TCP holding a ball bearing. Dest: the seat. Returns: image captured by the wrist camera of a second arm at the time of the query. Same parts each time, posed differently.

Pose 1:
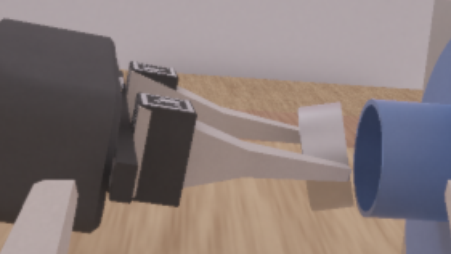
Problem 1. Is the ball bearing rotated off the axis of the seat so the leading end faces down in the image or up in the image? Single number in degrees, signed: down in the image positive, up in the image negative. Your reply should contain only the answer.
-10.9
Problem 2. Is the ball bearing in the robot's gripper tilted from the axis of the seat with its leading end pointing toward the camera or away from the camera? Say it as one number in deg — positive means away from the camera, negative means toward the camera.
-13.4
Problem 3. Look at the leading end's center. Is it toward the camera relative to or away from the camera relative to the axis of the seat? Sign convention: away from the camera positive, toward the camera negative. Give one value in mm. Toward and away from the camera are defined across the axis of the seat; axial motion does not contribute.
3.7
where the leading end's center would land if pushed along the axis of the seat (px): (364, 155)
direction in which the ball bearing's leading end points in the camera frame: [0.99, -0.13, -0.09]

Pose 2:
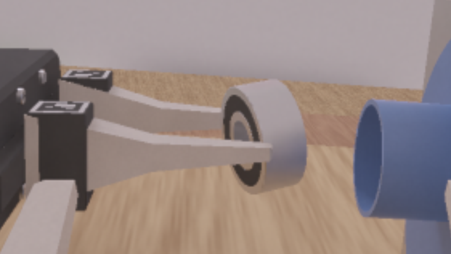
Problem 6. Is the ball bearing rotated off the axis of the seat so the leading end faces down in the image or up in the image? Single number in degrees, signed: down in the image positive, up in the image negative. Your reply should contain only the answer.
-14.5
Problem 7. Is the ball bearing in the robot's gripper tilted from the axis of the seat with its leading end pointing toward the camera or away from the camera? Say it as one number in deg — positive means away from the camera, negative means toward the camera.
15.9
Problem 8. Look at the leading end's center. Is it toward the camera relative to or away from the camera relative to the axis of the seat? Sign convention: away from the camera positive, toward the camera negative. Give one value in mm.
-1.6
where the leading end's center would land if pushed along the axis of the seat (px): (369, 138)
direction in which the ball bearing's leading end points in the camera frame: [0.90, -0.17, 0.40]

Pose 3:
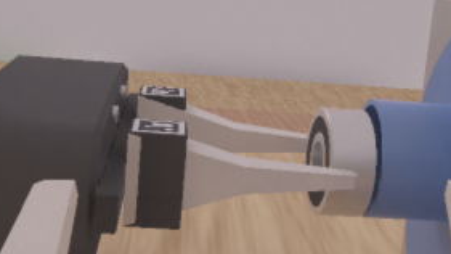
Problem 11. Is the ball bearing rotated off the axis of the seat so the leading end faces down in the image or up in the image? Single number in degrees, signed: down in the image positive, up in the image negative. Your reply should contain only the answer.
-0.5
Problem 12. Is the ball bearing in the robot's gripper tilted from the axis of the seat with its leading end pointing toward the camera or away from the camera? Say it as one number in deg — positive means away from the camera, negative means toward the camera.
3.5
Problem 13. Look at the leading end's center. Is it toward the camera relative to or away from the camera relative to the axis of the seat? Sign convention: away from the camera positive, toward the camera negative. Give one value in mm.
0.4
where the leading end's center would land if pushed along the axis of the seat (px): (366, 163)
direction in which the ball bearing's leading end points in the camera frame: [0.98, 0.07, 0.19]

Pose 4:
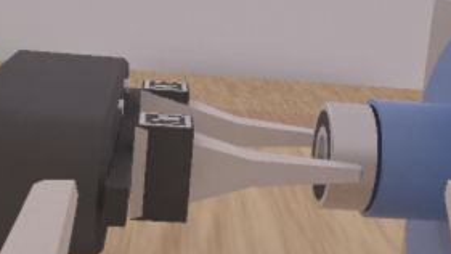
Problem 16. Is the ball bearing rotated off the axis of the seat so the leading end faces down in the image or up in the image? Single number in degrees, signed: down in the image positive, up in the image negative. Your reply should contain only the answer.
0.0
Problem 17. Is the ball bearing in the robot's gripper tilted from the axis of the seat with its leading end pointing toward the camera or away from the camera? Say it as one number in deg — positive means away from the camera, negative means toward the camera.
0.0
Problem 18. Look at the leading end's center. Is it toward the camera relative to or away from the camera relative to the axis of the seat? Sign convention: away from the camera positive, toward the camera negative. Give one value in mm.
0.0
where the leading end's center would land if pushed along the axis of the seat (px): (367, 157)
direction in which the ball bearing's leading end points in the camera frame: [0.99, 0.07, 0.13]

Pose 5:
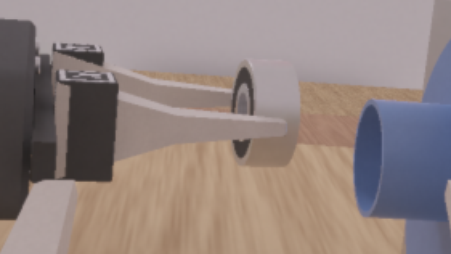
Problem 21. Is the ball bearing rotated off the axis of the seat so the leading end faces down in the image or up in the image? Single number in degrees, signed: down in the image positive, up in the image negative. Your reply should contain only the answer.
-1.8
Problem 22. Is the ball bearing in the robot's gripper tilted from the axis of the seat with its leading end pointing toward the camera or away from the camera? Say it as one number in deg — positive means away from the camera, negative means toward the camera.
8.2
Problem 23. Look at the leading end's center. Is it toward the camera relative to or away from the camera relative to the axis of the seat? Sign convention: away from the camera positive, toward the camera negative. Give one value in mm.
2.1
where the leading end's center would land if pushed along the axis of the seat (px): (368, 120)
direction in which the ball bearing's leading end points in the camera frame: [0.96, 0.05, 0.27]

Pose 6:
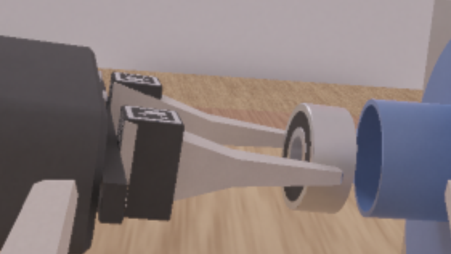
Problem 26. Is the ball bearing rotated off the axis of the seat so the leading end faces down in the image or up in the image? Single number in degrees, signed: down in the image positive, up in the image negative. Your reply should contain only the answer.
2.3
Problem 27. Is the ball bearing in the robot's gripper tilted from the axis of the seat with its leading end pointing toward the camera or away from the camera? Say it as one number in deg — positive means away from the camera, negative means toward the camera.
7.5
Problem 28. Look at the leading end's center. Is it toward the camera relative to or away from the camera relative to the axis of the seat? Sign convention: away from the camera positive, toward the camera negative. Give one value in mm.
1.5
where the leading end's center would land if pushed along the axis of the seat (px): (366, 162)
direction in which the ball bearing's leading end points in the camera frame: [0.96, 0.12, 0.25]
